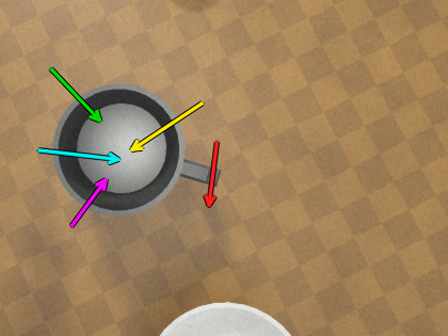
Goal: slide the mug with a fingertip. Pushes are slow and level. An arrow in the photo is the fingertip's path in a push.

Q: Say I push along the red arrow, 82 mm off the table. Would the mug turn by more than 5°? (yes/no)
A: yes

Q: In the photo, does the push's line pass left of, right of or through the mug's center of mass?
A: Right of it

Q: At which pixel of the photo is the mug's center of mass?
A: (128, 150)
